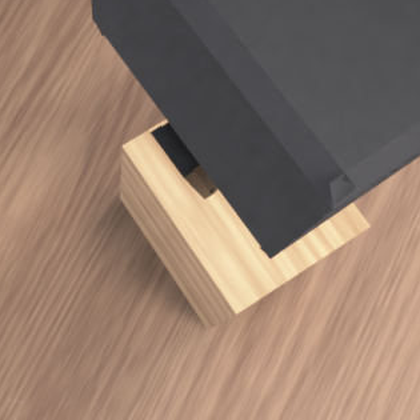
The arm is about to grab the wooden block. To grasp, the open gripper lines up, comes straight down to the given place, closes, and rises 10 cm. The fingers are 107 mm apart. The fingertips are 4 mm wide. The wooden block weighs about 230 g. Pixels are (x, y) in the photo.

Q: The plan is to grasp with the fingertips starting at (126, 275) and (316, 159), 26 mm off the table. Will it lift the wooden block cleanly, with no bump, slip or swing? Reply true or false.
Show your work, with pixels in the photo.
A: Way in: clear.
The fingers overlap it by 48 mm from their tips.
Width at the pads: 63 mm
Once gripped, the pads press on it head-on.
Weight: about 230 g
Center of mass: (228, 210), 2 mm horizontally from the middle of where it's gripped
The pads can hold that.
Answer: true
